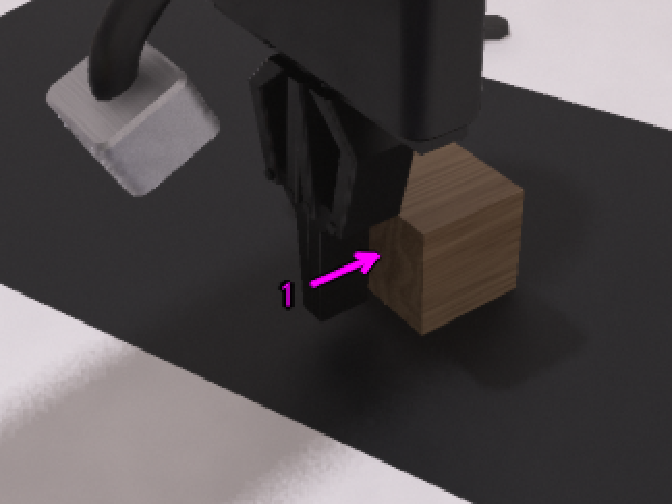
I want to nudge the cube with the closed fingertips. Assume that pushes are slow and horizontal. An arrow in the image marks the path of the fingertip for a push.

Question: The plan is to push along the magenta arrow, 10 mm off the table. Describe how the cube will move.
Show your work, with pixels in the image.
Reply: The push goes from (313, 284) to (375, 256).
In the image, it goes mostly right.
The center of mass is at (433, 232). Projected to the push's height, it's at (432, 261).
The push's line passes above the center of mass.
Pushing right, above the center of mass, turns it clockwise.
Answer: It slides, and turns clockwise by about 5° (seen from above).
